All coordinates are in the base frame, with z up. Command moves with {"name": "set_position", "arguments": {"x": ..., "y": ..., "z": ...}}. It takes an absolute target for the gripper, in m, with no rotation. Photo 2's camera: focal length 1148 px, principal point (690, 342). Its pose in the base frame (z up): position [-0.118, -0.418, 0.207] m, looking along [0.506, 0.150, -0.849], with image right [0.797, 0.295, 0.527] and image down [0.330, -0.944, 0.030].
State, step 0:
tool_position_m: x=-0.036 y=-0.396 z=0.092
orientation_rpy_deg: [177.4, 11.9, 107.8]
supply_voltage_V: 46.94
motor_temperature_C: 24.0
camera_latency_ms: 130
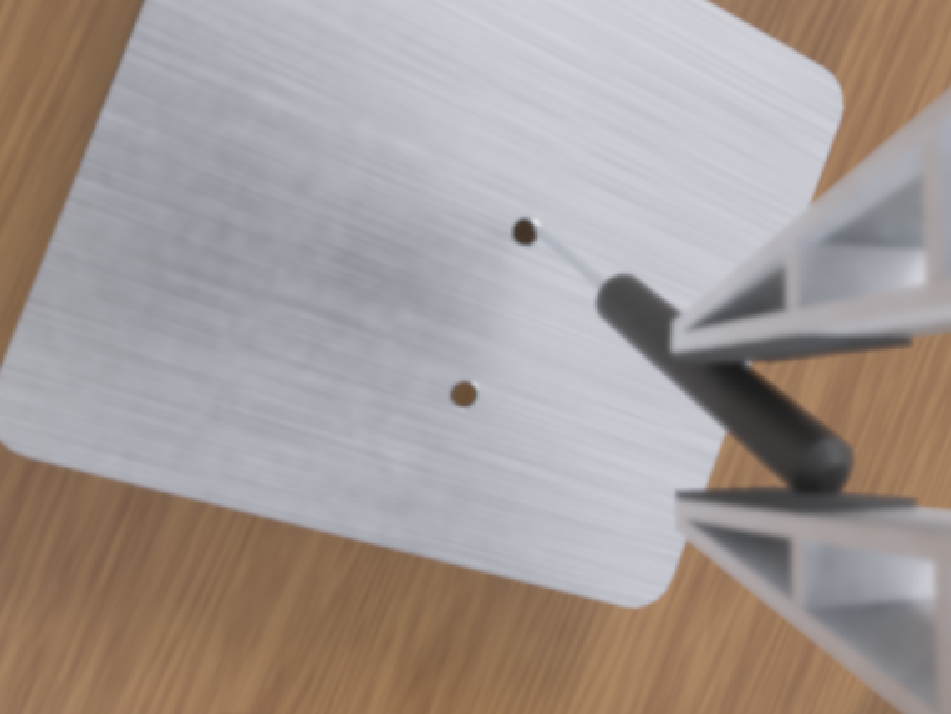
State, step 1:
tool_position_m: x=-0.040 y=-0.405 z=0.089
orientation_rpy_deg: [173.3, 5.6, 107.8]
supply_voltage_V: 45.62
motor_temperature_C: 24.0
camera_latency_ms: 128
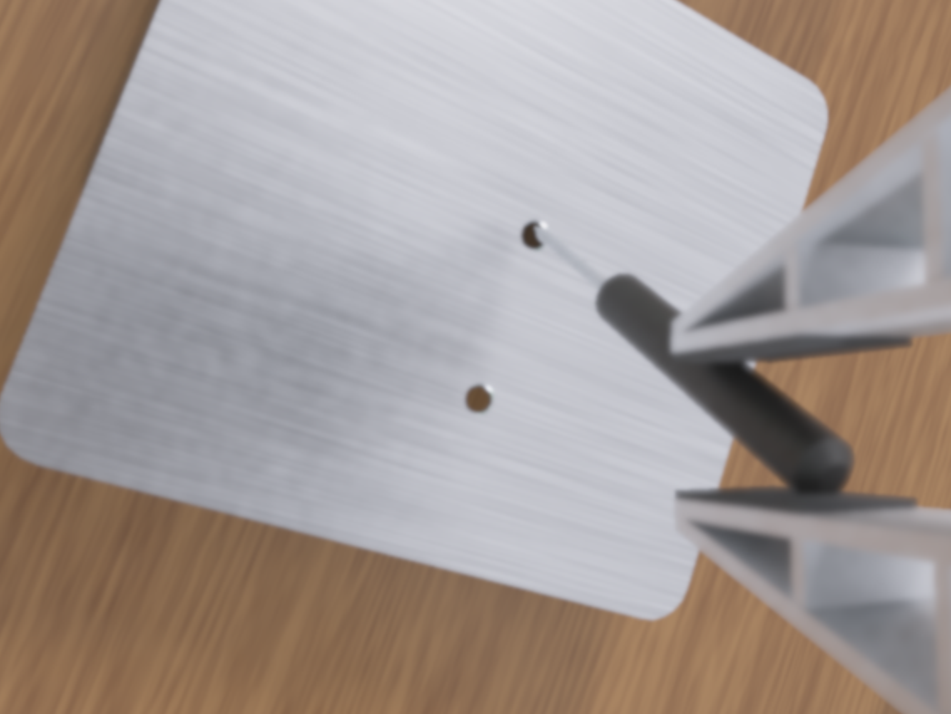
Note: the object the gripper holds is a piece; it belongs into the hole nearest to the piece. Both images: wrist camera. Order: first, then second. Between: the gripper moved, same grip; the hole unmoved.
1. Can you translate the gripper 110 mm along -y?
{"name": "set_position", "arguments": {"x": -0.040, "y": -0.515, "z": 0.089}}
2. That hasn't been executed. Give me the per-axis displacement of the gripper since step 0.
x=-0.004 y=-0.009 z=-0.003
